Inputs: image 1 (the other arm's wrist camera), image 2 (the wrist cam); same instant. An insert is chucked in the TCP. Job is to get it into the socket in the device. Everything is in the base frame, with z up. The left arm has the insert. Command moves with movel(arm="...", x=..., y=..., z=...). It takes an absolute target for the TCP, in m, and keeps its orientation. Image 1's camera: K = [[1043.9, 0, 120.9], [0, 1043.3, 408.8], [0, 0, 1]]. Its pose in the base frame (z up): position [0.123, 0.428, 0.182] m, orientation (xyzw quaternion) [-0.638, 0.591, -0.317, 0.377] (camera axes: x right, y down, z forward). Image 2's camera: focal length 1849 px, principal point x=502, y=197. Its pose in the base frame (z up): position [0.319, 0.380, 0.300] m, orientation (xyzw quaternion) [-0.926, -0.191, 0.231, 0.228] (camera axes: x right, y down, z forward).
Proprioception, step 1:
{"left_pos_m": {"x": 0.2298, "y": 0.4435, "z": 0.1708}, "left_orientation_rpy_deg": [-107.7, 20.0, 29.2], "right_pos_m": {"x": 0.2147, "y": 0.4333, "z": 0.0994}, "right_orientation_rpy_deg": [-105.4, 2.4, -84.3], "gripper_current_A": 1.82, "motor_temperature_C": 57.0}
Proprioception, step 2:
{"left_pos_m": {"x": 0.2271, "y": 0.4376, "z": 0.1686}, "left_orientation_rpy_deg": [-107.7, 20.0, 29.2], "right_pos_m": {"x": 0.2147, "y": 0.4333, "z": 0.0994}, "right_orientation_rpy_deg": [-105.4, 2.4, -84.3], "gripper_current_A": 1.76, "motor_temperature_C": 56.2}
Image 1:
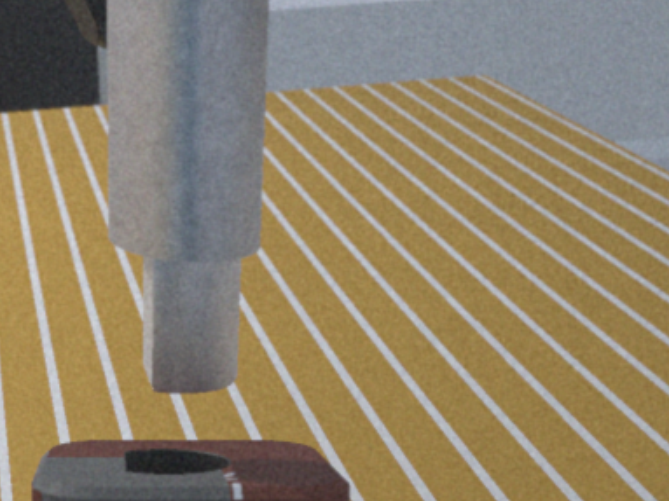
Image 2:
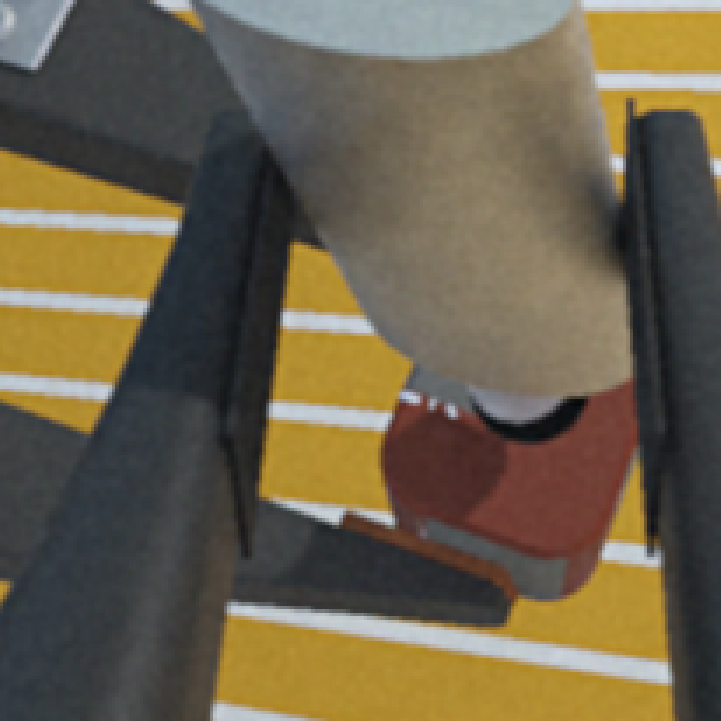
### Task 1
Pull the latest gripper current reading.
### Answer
1.76 A

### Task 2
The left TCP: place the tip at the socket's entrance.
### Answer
movel(arm="left", x=0.2241, y=0.4390, z=0.1601)

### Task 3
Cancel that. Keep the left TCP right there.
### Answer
movel(arm="left", x=0.2271, y=0.4376, z=0.1686)
